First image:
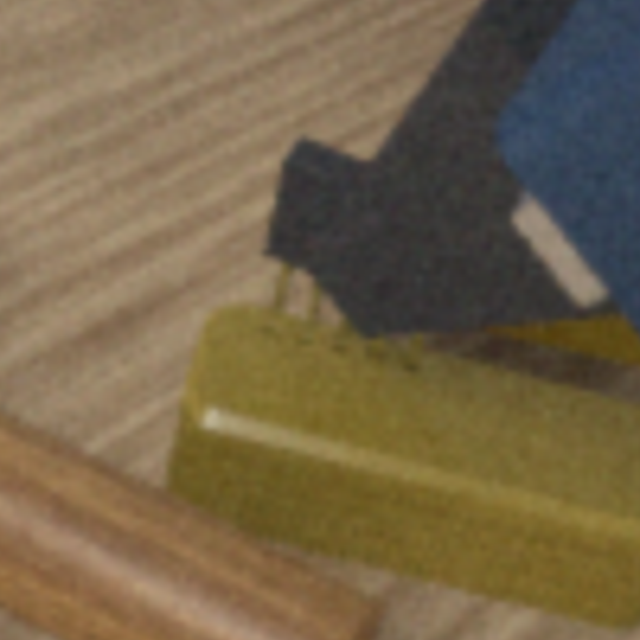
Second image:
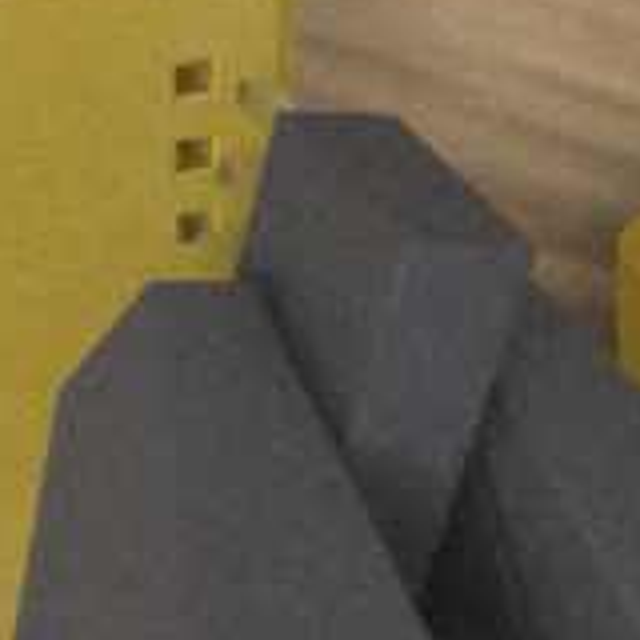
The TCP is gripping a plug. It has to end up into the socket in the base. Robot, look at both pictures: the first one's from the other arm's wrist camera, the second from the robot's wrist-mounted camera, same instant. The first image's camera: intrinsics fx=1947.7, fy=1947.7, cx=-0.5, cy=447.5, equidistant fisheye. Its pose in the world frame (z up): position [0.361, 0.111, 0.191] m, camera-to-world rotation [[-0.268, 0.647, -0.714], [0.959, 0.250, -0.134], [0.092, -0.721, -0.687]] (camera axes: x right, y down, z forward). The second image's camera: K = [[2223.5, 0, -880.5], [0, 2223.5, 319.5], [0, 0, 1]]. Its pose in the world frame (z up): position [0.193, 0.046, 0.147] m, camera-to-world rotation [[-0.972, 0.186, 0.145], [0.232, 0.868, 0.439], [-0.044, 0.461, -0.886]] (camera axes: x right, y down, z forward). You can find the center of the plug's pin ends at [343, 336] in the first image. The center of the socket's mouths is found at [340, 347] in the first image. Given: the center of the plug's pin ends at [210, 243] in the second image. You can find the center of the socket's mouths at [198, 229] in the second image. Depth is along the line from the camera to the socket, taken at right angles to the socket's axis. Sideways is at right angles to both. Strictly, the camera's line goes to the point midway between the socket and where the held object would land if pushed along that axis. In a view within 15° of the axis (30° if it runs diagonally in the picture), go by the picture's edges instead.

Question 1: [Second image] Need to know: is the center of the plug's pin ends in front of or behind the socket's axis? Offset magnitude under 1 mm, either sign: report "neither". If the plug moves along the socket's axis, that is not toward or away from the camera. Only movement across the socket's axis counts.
neither
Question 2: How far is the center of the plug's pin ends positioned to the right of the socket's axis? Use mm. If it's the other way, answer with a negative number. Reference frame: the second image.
0
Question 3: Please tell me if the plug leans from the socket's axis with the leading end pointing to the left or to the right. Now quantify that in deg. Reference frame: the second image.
right, 2.1°
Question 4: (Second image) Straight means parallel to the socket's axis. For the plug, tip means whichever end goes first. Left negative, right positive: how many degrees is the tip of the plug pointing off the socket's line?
2.1°
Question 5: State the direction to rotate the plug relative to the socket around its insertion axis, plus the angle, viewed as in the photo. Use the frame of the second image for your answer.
counterclockwise, 13.5°
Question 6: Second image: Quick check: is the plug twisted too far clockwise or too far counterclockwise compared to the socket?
clockwise
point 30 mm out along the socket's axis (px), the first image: [386, 175]
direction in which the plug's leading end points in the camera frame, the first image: [-0.08, 0.69, 0.72]
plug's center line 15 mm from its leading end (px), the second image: [303, 361]
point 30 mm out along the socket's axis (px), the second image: [428, 483]
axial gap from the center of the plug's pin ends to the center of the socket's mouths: 2 mm
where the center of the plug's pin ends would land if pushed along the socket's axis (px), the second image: [197, 229]
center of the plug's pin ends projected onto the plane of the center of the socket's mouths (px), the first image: [340, 347]
